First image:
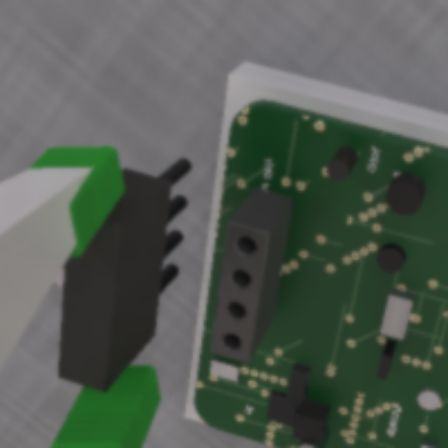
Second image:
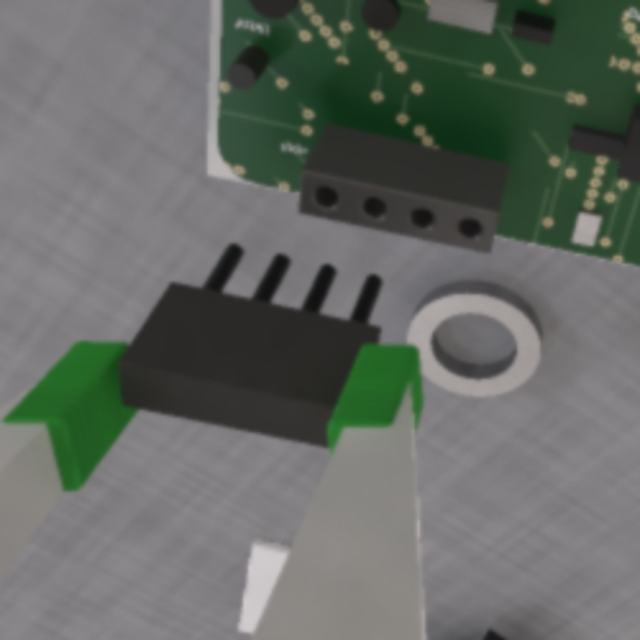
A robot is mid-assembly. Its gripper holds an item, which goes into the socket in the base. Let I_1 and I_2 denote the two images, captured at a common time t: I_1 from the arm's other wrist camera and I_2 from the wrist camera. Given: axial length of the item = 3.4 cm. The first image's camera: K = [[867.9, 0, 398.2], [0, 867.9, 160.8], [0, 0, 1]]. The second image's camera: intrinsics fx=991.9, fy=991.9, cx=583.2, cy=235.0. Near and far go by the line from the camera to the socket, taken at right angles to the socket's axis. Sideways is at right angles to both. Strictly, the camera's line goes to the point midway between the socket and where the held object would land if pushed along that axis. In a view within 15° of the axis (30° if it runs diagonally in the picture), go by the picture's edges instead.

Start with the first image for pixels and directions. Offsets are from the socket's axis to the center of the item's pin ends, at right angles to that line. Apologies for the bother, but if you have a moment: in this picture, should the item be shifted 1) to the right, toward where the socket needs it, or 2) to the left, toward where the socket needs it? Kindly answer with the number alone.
1
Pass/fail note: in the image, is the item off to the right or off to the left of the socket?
Off to the left
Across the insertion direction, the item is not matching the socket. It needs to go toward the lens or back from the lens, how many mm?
Back from the lens, 6.5 mm.
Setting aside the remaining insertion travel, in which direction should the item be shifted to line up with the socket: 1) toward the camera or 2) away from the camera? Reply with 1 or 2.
2
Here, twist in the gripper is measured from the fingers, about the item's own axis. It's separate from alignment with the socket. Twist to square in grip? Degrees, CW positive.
-13°
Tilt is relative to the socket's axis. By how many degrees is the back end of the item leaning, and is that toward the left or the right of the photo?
2°, toward the left.
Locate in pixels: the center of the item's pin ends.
[178, 219]
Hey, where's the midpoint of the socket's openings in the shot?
[238, 295]
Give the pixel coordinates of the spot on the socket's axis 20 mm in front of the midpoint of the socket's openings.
[200, 352]
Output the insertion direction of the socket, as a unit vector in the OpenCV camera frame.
[0.19, -0.38, 0.91]
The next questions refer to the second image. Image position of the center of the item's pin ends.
[305, 266]
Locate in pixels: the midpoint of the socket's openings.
[397, 214]
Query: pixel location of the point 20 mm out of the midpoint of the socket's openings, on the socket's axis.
[372, 286]
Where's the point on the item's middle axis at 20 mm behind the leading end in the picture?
[267, 343]
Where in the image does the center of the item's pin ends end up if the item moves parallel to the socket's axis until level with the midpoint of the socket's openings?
[305, 264]
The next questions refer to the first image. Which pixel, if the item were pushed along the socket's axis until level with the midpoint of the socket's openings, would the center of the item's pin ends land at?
[179, 218]
